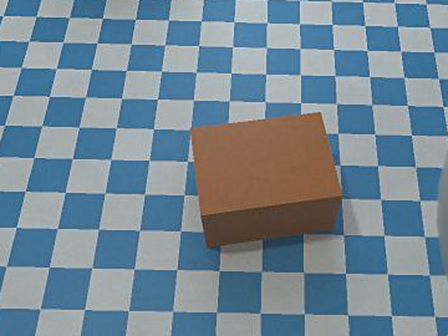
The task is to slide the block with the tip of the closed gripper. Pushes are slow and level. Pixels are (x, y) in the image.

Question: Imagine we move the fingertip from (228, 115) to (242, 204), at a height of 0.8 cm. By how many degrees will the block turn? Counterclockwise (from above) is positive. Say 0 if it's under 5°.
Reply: 43
